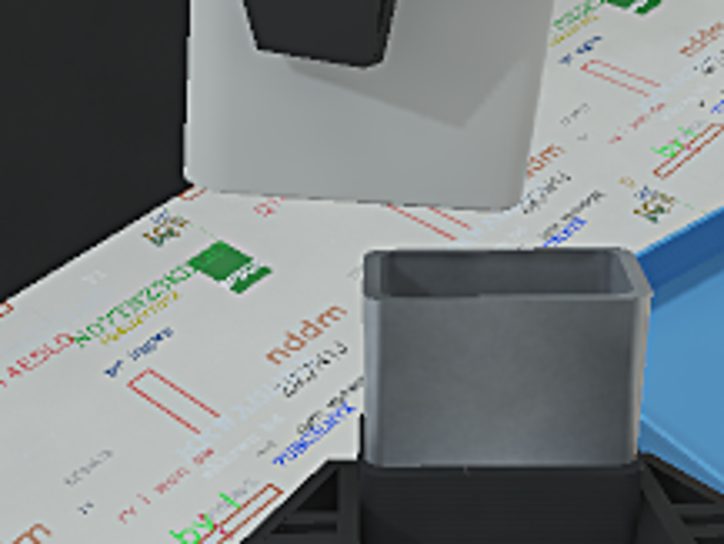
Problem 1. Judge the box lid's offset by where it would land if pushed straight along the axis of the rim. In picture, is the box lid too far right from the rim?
No
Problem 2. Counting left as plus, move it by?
-12.5 mm
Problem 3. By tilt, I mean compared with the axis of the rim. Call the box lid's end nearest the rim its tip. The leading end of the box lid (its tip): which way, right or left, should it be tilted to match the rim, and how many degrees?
Right, 7°
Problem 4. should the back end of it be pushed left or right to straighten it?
left
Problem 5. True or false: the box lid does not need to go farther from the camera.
True
